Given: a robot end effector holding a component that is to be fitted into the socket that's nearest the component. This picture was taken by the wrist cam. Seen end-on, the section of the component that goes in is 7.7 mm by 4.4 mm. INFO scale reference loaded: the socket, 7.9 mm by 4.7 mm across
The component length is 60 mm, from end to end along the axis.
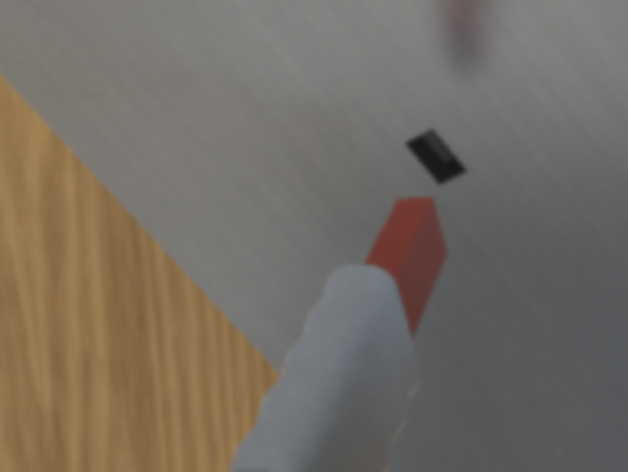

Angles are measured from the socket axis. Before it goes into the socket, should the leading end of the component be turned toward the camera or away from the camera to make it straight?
toward
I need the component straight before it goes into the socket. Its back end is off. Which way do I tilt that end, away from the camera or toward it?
Away from the camera.
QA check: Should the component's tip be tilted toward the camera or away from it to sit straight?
The tip should be tilted 4° toward the camera.
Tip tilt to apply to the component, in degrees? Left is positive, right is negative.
+8°
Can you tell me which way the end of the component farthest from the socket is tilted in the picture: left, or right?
Left
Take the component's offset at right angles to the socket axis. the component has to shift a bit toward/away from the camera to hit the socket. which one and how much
away, 5.0 mm
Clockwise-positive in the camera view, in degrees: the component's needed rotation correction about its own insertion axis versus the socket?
-21°
